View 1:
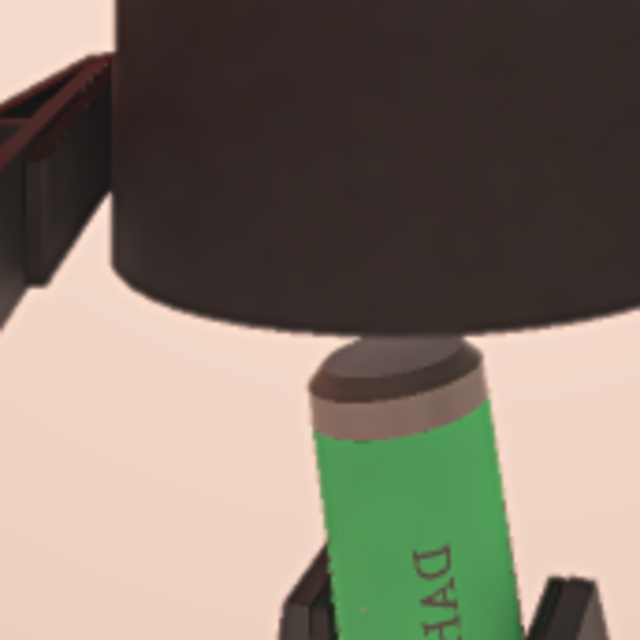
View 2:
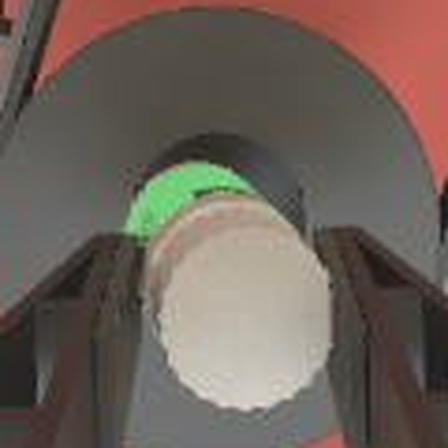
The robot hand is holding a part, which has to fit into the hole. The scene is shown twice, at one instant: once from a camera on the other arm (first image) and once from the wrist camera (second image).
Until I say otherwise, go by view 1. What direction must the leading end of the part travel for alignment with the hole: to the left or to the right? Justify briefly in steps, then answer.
Leading end at (393, 351), hole at (422, 243)
Gap along the axis ≈ 12.4 mm
Pushed straight in, it lands at (391, 243)
Its miss has a component of 31.0 px to the left
Scale that way ≈ 8.34 px/mm
Offset = 31.0 / 8.34 = 3.7 mm
Answer: Right
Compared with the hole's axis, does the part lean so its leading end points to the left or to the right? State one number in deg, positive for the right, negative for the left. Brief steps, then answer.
Leading end at (393, 351)
30 mm back along its center line: (430, 624)
If it were straight, that would be at (395, 623)
The difference has a component of 34.7 px to the right
At about 8.68 px/mm, that's 34.7 / 8.68 = 4.0 mm
Its back end leans asin(4.0 / 30) = 8° that way, so its leading end points to the left
Answer: -8
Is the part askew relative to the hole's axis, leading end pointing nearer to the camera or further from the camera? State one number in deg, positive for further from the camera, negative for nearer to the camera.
2
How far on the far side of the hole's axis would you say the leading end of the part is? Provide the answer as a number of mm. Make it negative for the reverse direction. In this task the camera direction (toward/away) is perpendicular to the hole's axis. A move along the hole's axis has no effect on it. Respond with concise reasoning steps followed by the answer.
Leading end at (393, 351), hole at (422, 243)
Gap along the axis ≈ 12.4 mm
Pushed straight in, it lands at (391, 243)
Its miss has a component of 0.6 px further from the camera
Scale that way ≈ 2.18 px/mm
Offset = 0.6 / 2.18 = 0.3 mm
Answer: 0.3
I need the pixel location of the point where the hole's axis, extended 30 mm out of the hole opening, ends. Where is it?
(426, 509)
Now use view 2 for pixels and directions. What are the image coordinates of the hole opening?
(217, 222)
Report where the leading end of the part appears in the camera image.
(193, 230)
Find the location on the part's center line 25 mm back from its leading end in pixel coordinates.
(216, 266)
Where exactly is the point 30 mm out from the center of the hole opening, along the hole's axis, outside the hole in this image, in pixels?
(217, 261)
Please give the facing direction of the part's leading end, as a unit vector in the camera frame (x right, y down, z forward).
[-0.15, 0.05, 0.99]
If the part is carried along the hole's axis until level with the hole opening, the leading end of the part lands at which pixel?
(195, 216)
